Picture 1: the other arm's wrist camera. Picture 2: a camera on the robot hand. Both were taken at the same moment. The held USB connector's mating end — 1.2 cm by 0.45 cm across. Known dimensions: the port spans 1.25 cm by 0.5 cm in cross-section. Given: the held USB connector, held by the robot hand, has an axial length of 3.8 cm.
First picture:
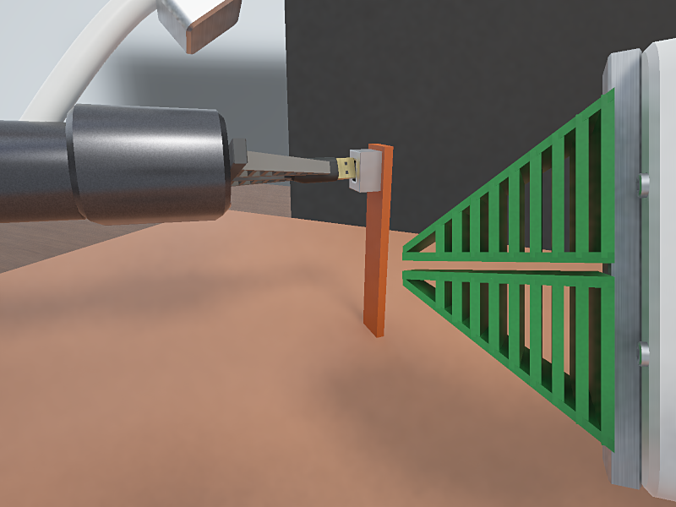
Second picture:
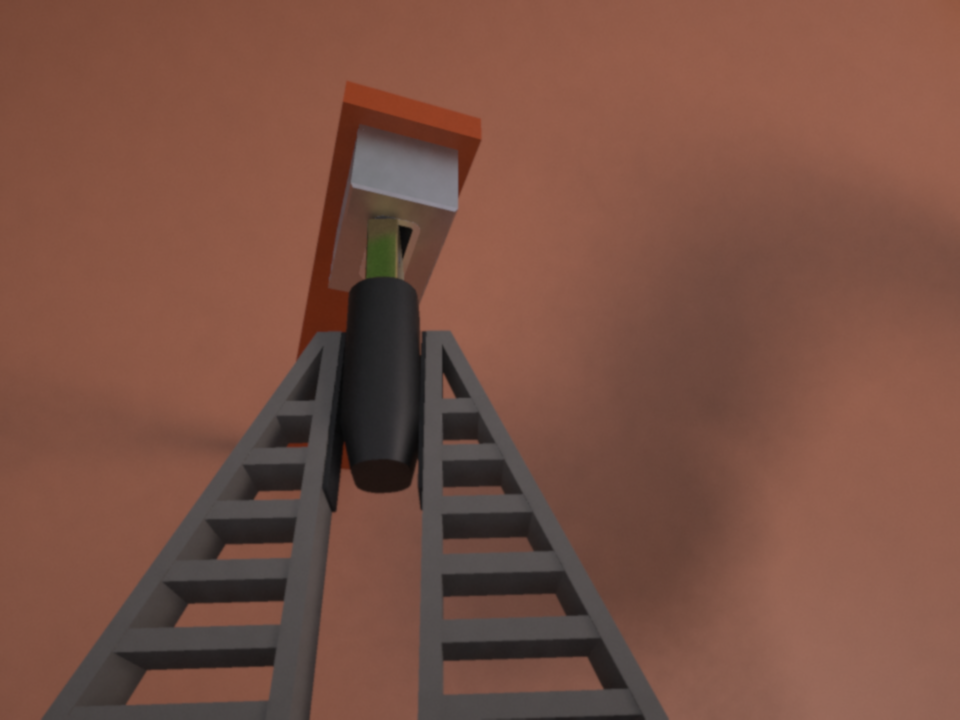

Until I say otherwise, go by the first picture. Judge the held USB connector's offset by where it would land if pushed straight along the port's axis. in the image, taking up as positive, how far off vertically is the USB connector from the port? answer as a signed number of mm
+1.6 mm
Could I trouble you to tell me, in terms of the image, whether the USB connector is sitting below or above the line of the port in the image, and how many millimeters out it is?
Above, 1.6 mm
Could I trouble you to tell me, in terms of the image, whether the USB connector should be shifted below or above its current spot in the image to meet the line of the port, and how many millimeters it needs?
Below, 1.6 mm
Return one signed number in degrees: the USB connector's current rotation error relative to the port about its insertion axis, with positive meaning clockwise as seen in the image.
-17
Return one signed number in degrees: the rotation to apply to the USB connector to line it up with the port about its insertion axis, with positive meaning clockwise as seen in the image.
17
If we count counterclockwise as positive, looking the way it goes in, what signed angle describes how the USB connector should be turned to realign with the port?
-17°
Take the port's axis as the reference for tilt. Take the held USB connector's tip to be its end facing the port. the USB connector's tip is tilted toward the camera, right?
no
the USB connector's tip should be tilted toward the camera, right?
yes
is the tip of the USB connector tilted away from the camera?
yes
